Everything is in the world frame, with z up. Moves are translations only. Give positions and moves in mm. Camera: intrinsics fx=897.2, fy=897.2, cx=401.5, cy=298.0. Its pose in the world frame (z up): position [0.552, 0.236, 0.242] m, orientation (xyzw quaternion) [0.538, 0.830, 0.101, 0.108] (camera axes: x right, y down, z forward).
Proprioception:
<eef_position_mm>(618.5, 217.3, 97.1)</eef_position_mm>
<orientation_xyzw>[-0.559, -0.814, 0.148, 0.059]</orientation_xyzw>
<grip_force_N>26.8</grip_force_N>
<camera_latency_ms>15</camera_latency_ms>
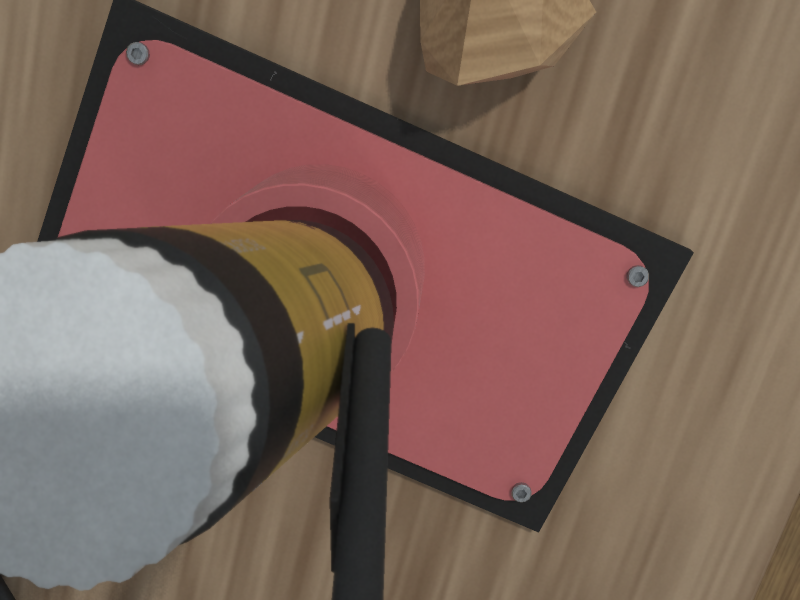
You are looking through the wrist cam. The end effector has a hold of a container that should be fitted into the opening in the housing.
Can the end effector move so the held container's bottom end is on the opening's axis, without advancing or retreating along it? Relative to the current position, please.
(1.4, -1.9, 0.0)
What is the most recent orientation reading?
[-0.559, -0.814, 0.148, 0.059]
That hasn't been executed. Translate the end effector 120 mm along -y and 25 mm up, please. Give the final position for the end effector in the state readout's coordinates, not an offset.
(618.5, 97.3, 122.1)
